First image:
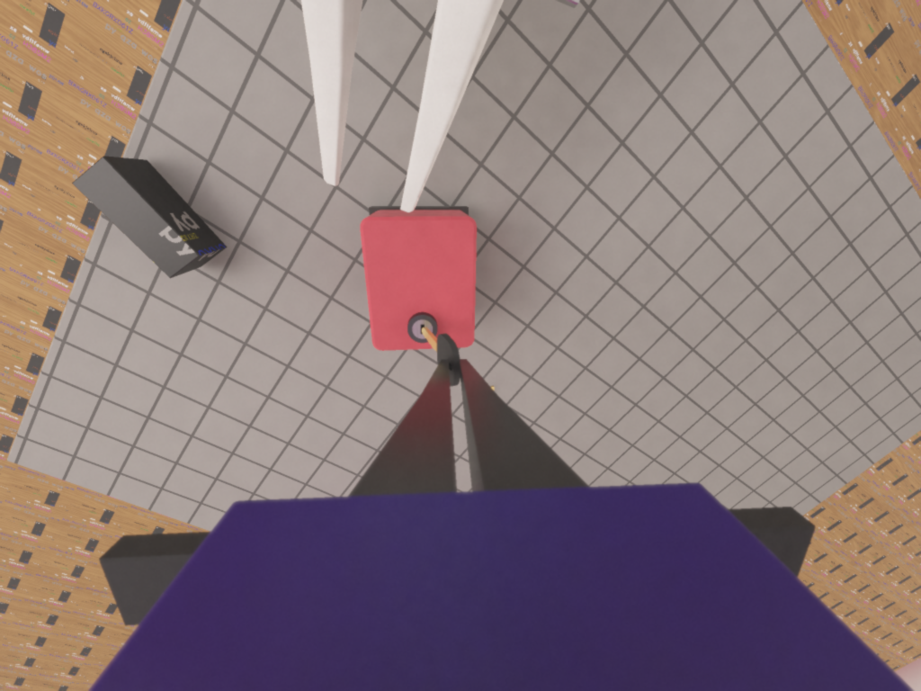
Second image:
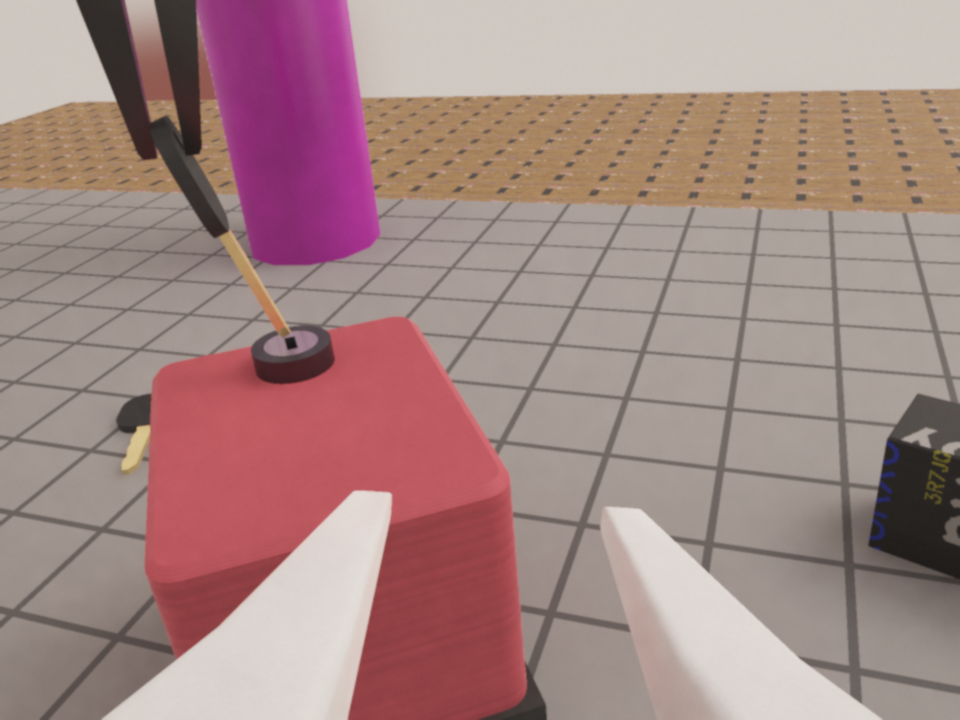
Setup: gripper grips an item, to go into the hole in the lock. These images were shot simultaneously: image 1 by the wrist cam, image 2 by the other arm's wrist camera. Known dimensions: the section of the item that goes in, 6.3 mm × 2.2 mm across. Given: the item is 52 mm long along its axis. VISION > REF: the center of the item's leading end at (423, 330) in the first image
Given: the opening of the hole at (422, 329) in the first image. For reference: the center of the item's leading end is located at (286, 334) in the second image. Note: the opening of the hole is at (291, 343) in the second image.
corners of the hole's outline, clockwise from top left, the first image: (420, 324), (424, 324), (424, 334), (420, 334)
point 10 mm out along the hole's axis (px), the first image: (422, 335)
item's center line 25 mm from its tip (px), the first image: (437, 347)
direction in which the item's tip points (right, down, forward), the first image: [-0.39, -0.40, 0.83]
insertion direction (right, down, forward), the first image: [-0.10, -0.41, 0.91]
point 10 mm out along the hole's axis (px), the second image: (282, 303)
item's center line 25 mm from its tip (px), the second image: (228, 239)
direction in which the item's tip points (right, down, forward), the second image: [0.37, 0.78, 0.50]
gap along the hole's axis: 2.6 mm
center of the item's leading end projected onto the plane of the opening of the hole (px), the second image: (288, 344)
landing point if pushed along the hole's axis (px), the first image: (423, 328)
